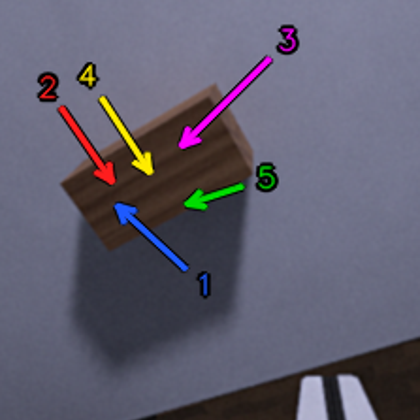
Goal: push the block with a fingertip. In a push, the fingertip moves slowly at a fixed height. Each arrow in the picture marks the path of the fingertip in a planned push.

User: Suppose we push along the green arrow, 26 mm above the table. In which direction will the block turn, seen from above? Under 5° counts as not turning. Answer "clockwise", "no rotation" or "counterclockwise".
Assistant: no rotation
